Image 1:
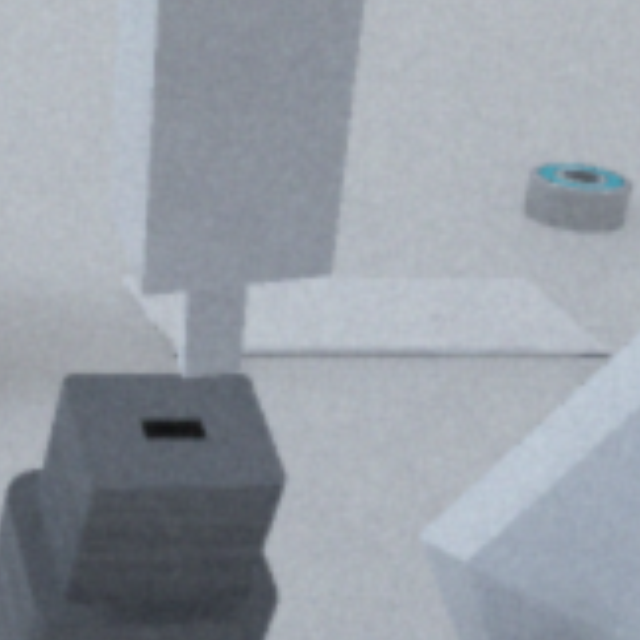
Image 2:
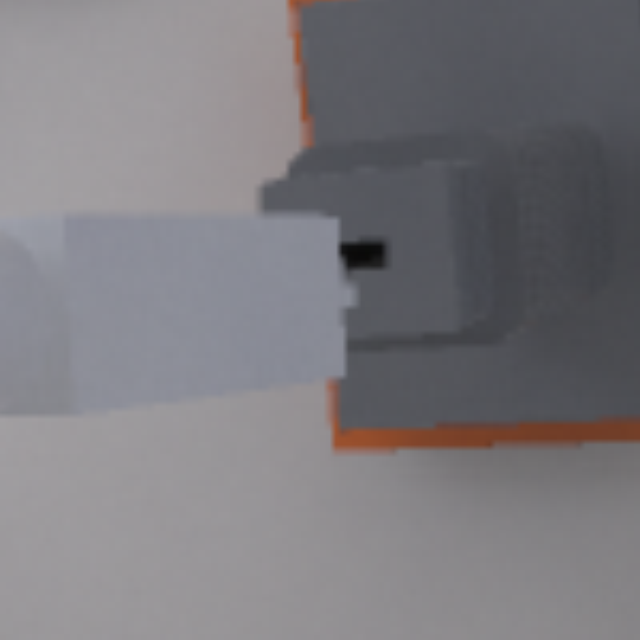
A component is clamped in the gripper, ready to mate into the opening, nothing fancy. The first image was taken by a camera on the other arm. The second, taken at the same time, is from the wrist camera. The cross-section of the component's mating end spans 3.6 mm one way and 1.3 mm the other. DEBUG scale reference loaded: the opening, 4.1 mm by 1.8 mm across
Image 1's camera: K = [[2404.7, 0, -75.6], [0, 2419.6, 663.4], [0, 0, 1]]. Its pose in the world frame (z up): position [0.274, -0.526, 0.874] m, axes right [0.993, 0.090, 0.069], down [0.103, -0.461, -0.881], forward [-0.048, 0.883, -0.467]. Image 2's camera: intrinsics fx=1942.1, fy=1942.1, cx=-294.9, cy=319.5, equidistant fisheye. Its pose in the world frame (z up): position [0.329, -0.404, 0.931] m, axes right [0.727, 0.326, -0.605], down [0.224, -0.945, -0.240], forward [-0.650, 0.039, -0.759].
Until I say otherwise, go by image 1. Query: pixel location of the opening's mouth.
[173, 429]
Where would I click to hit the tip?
[208, 369]
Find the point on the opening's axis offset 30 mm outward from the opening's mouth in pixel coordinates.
[288, 22]
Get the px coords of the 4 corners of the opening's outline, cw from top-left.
[139, 419], [200, 418], [207, 438], [146, 439]
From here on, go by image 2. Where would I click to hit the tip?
[331, 296]
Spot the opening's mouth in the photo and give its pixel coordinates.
[357, 255]
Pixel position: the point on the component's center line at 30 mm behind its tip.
[45, 314]
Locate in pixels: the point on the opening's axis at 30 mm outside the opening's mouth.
[173, 303]
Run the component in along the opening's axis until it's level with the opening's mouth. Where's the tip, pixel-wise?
[364, 285]
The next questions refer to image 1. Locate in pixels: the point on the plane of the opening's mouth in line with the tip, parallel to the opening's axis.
[185, 450]
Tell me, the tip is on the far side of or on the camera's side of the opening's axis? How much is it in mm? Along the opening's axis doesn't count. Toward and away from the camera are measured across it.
Camera's side, 1.6 mm
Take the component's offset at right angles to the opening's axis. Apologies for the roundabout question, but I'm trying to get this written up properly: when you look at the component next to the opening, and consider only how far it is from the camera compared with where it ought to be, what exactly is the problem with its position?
It's too close to the camera
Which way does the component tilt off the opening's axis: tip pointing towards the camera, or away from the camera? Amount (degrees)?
Towards, 1°
